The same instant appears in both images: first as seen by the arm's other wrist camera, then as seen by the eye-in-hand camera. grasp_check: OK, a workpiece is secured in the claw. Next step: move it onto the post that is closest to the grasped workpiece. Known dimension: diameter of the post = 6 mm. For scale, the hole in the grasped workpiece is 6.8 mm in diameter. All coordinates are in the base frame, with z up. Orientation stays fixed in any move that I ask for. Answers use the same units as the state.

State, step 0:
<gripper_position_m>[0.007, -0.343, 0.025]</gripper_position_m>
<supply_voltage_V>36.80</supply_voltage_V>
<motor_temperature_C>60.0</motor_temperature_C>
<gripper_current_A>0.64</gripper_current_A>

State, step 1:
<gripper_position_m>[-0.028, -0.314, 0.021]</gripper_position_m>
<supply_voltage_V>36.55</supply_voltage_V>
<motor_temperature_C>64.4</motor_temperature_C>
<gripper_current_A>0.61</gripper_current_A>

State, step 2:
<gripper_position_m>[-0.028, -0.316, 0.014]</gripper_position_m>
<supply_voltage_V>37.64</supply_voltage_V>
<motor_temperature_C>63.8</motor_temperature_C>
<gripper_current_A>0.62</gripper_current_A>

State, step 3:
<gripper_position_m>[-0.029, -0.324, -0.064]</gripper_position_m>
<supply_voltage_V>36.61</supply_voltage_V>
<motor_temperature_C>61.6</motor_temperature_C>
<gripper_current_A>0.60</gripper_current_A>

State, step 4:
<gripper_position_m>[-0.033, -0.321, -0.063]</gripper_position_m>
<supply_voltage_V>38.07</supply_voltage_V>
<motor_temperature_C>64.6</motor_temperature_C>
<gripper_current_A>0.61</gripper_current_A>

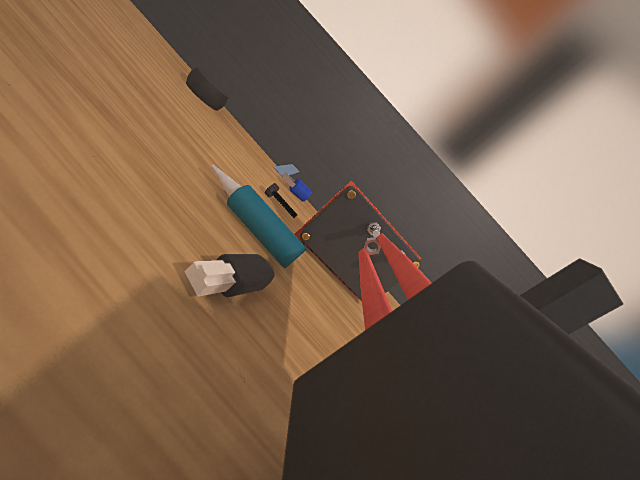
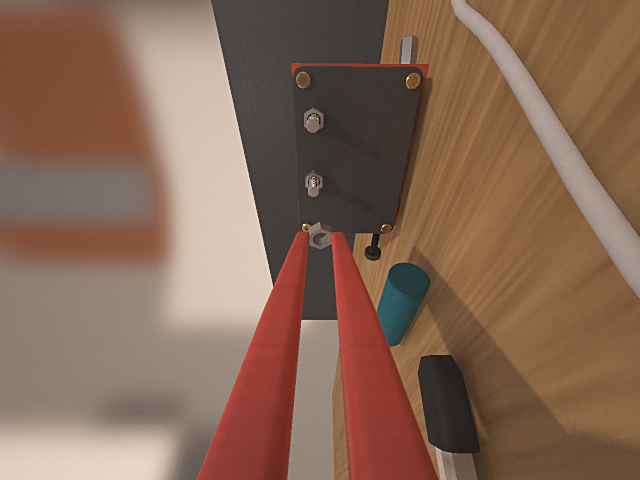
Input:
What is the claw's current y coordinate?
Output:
-0.321 m
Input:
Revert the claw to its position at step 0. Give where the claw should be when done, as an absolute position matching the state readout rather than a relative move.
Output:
[0.007, -0.343, 0.025]
